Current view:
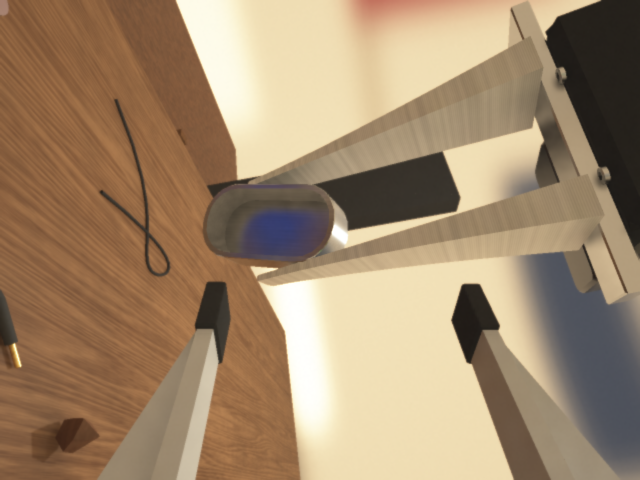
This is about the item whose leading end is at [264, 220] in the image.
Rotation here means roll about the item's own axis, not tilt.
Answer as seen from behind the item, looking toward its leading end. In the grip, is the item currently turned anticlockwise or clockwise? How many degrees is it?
18° anticlockwise

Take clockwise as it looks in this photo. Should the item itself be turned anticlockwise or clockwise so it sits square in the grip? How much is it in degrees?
18° anticlockwise

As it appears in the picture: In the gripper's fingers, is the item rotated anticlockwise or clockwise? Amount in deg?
18° clockwise
